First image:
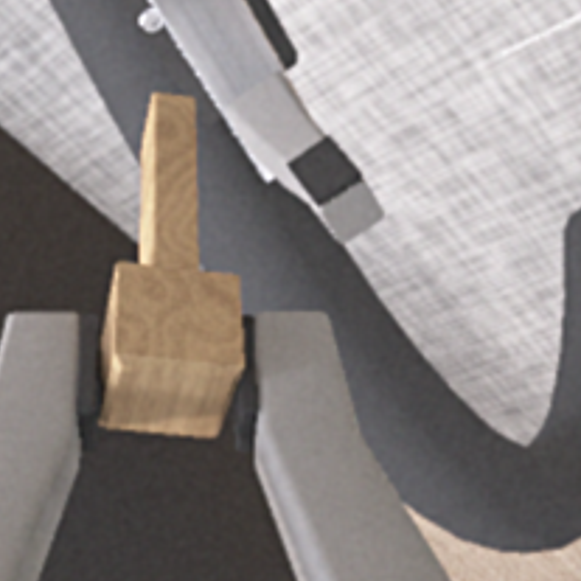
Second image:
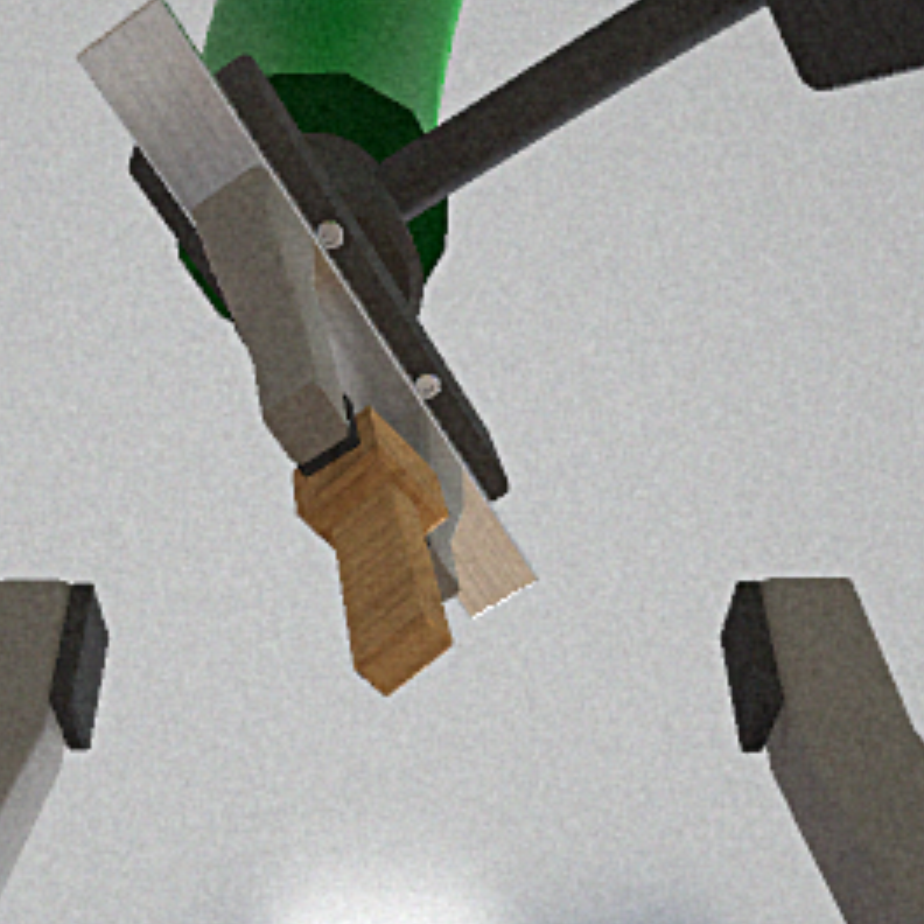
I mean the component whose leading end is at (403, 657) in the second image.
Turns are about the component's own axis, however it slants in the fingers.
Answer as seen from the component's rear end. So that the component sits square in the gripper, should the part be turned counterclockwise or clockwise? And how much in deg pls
10° counterclockwise
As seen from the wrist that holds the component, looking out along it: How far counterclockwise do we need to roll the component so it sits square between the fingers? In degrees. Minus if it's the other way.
10
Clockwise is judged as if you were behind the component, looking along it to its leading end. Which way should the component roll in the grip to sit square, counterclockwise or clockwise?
Counterclockwise
